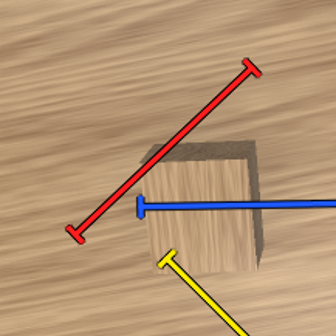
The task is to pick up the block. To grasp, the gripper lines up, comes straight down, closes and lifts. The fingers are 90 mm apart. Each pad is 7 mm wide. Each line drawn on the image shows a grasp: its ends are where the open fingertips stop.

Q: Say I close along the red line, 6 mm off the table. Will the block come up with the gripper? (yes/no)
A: no
